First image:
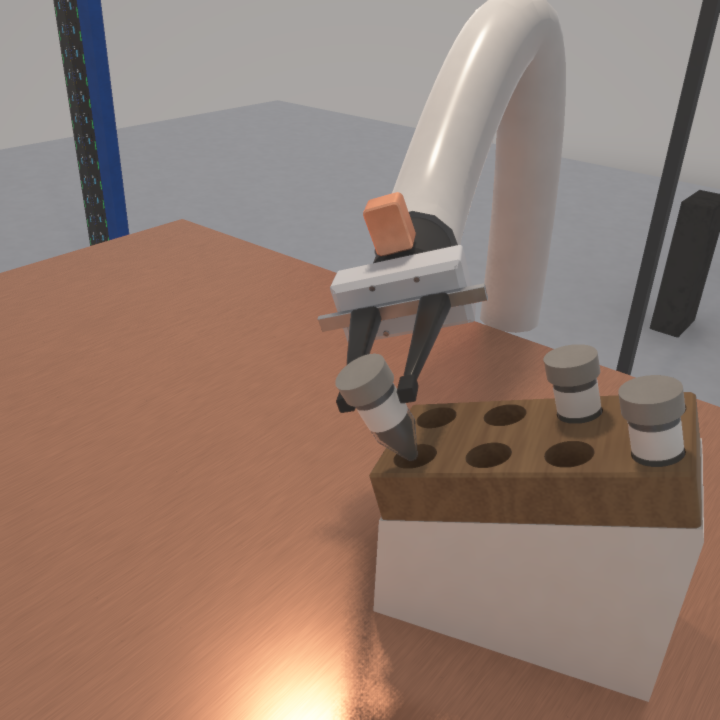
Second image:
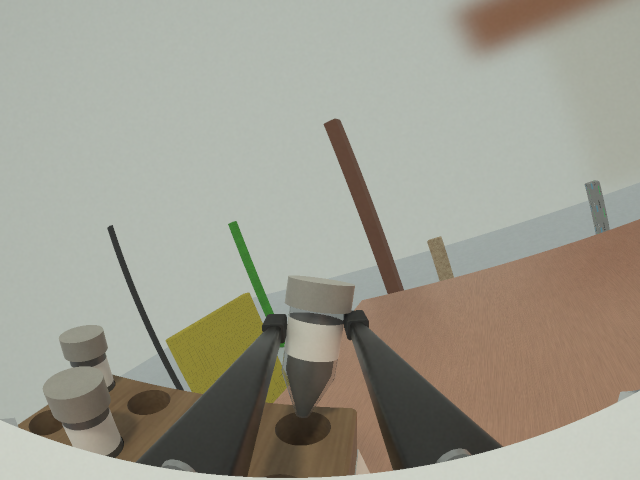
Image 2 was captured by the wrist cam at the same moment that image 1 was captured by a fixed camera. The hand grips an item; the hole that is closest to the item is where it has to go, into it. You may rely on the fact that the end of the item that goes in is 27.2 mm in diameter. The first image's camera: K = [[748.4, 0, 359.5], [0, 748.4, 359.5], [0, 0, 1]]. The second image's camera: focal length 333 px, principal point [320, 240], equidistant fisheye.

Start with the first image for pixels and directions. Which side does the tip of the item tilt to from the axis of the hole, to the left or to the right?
Right
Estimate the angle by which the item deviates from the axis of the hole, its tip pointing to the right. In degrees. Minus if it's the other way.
+14
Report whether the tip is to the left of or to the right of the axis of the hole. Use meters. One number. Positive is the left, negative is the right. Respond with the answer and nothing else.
+0.0017
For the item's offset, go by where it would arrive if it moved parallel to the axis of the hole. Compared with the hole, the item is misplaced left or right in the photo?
Left
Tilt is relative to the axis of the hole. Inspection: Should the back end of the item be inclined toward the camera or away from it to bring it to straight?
The back end should be inclined 7° away from the camera.
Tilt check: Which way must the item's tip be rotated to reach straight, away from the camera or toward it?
The tip must be rotated 7° toward the camera.
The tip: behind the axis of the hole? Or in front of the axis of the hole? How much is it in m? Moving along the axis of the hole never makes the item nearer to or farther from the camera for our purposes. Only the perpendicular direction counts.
0.0063 m in front
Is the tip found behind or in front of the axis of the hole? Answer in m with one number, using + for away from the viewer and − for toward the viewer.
-0.0063
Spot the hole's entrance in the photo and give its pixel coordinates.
[415, 456]
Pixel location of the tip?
[412, 457]
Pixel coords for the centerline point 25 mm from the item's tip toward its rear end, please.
[395, 429]
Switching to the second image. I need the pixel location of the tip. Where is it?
[302, 415]
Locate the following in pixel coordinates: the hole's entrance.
[302, 427]
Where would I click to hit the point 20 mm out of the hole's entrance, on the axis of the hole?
[299, 396]
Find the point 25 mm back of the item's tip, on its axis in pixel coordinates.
[308, 372]
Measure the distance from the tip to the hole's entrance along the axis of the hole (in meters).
0.0033
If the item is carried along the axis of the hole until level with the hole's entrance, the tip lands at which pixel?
[302, 419]
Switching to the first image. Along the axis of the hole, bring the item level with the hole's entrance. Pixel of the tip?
[413, 461]
